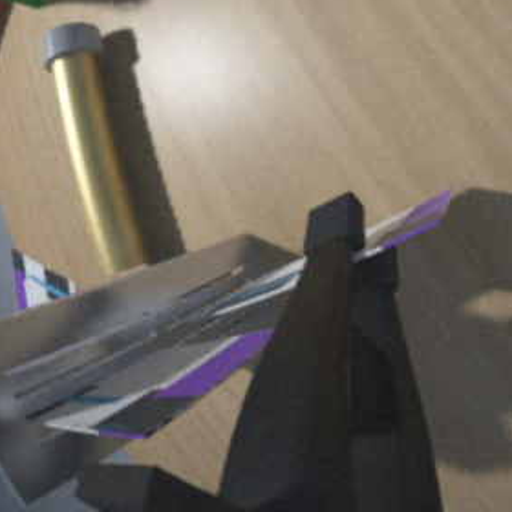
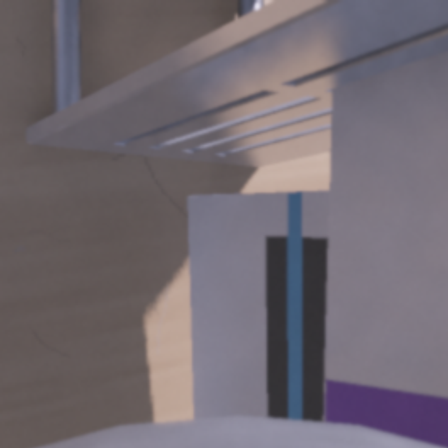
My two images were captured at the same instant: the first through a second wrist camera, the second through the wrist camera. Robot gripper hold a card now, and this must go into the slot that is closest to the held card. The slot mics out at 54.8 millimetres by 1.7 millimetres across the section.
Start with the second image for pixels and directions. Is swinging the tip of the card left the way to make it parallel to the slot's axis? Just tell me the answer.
no
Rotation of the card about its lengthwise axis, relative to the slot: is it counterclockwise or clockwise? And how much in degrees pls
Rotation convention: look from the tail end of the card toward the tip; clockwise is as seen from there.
0°
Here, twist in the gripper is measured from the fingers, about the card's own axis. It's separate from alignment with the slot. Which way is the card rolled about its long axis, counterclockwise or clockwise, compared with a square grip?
clockwise
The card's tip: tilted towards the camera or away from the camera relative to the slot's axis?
towards
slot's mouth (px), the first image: (213, 301)
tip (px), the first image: (230, 296)
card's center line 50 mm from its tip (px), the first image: (347, 249)
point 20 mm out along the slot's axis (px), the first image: (252, 290)
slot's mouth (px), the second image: (259, 131)
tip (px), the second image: (258, 192)
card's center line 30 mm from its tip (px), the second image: (260, 383)
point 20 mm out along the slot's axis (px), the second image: (257, 263)
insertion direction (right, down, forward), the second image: [0.02, -0.99, -0.14]
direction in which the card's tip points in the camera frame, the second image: [0.00, -0.98, -0.22]
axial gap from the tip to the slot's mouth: 9.2 mm
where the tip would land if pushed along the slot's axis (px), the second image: (259, 131)
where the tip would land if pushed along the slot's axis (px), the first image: (212, 301)
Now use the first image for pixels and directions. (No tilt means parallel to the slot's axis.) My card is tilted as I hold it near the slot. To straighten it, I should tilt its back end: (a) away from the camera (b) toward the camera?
b
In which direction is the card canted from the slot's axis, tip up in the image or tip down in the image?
down
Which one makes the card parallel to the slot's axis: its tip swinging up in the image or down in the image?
up
